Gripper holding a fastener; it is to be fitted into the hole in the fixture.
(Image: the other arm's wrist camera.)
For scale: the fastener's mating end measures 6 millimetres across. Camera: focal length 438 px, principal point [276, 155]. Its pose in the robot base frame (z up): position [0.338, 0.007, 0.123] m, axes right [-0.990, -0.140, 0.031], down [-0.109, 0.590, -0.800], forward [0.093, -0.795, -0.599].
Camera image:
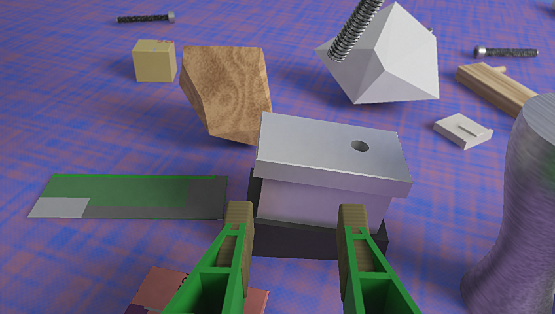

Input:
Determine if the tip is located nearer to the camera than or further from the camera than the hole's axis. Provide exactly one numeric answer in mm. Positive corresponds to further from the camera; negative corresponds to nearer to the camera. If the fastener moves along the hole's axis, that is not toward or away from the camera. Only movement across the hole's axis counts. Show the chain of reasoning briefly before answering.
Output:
Tip at [334, 56], hole at [359, 145]
Gap along the axis ≈ 27.3 mm
Pushed straight in, it lands at [315, 129]
Its miss has a component of 3.3 px further from the camera
Scale that way ≈ 1.59 px/mm
Offset = 3.3 / 1.59 = 2.1 mm
Answer: +2.1

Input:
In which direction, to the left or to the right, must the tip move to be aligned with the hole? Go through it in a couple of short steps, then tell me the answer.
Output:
Tip at [334, 56], hole at [359, 145]
Gap along the axis ≈ 27.3 mm
Pushed straight in, it lands at [315, 129]
Its miss has a component of 46.7 px to the left
Scale that way ≈ 2.98 px/mm
Offset = 46.7 / 2.98 = 15.7 mm
Answer: right

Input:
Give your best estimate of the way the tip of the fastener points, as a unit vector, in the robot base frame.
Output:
[0.40, -0.19, -0.90]

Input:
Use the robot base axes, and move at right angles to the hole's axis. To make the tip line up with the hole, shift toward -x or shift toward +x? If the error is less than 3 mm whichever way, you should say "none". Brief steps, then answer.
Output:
Move to the right ≈ 15.7 mm, along [-0.98, 0.13, -0.12]
Move further from the camera ≈ -2.1 mm, along [-0.13, -0.99, -0.03]
x: 15.7 × -0.98 + -2.1 × -0.13 = -15.1 mm
Answer: -x

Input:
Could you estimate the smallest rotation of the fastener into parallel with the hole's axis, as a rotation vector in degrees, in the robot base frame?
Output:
[12, 16, 2]

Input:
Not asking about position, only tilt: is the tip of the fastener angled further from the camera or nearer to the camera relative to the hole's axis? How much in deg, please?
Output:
further, 10 deg

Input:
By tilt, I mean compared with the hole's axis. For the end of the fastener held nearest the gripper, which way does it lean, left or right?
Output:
right

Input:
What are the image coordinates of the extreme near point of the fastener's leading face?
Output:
[332, 60]

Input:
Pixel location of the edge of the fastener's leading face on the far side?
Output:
[337, 51]

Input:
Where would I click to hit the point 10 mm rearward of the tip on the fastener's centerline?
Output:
[351, 30]

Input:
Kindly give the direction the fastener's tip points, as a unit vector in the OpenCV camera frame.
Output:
[-0.39, 0.56, 0.73]

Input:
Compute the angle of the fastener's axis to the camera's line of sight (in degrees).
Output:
58 deg

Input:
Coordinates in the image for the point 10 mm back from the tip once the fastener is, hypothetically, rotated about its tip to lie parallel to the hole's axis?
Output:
[343, 24]
